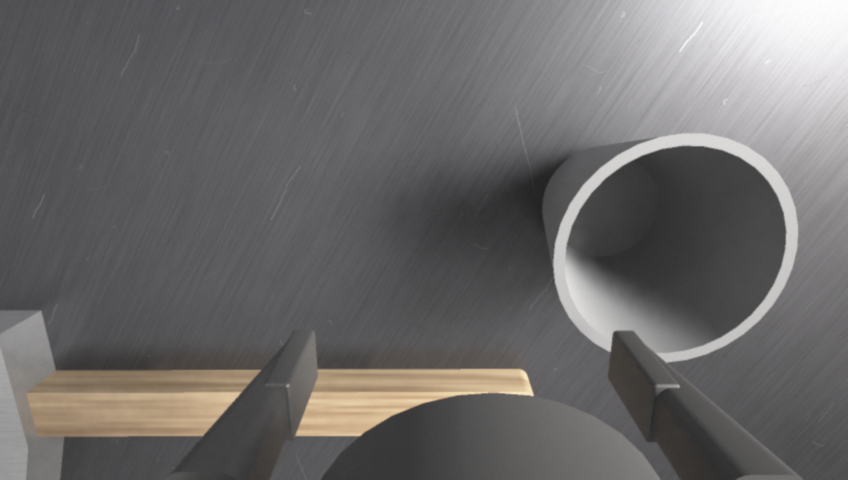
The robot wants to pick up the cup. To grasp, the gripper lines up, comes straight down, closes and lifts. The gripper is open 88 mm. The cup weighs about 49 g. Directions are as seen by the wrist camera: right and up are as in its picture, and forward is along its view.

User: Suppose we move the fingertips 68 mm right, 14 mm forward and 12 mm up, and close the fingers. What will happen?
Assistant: It's held firmly, and lifts cleanly.

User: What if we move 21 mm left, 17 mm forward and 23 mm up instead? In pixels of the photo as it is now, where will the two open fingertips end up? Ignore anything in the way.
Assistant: (263, 274) and (527, 274)

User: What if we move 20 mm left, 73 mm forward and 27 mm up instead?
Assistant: (306, 256) and (504, 256)

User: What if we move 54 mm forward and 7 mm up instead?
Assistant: (344, 307) and (561, 307)

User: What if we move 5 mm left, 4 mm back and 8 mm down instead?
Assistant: (297, 383) and (597, 384)

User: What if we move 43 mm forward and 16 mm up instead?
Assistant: (340, 288) and (569, 288)
